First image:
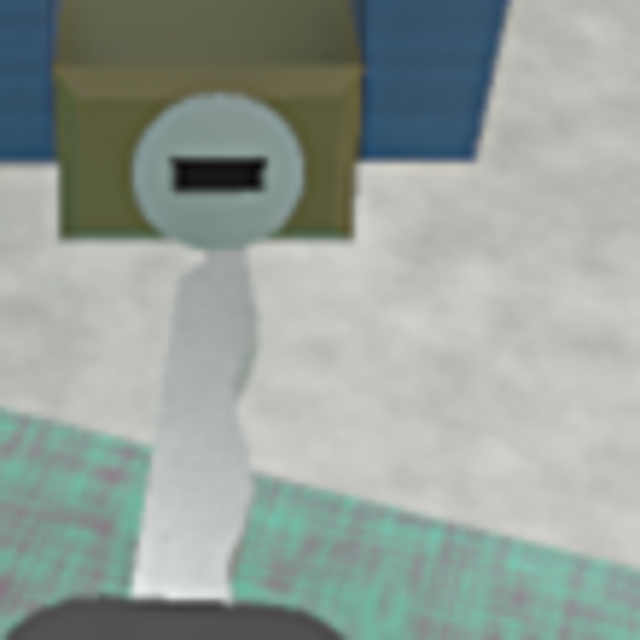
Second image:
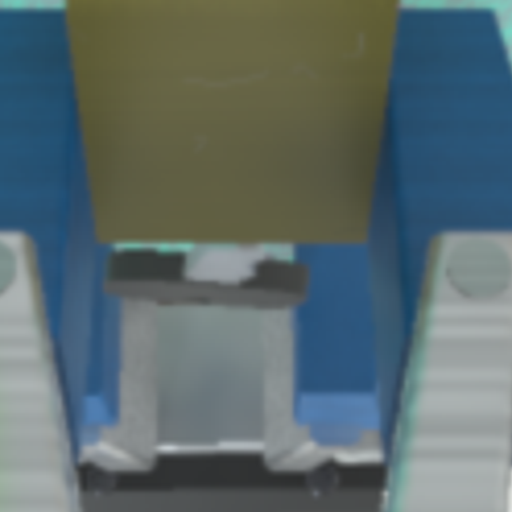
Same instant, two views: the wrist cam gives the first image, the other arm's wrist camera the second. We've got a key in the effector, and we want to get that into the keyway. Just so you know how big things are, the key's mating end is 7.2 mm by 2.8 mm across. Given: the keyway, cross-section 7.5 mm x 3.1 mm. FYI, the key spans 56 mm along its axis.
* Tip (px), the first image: [232, 263]
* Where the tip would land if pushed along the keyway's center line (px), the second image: [249, 164]
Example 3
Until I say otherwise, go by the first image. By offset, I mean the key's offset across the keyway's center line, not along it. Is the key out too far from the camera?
Yes
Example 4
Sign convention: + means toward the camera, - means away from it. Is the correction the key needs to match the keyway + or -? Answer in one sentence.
The correction is +.
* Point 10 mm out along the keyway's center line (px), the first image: [220, 230]
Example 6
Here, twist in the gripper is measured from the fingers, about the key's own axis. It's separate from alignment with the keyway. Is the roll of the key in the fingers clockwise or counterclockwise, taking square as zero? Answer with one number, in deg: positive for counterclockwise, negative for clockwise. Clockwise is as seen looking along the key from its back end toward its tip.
4
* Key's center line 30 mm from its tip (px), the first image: [188, 601]
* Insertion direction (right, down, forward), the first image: [0.00, -0.59, 0.81]
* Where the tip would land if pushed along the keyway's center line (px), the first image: [228, 188]
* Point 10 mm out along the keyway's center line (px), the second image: [239, 228]
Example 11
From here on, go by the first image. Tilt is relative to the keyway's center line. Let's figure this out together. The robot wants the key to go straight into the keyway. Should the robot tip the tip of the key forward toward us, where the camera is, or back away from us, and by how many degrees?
Back away from us, 21 degrees.
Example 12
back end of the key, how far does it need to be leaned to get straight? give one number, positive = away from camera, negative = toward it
-21°
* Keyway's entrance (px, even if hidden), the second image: [240, 174]
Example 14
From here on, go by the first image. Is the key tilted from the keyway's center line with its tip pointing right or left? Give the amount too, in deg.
Right, 8°
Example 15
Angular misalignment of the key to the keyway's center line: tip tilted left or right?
Right
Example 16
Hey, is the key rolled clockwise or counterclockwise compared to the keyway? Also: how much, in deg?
Counterclockwise, 3°
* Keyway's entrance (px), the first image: [218, 175]
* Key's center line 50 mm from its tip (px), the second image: [199, 285]
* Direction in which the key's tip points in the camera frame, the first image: [0.11, -0.84, 0.53]
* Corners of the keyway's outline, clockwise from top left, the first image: [170, 156], [266, 156], [265, 193], [170, 193]
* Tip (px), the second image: [248, 235]
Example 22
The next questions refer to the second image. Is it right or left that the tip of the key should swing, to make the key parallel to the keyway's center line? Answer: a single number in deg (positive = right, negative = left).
-7
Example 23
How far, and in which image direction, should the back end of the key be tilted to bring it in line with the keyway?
7° to the right
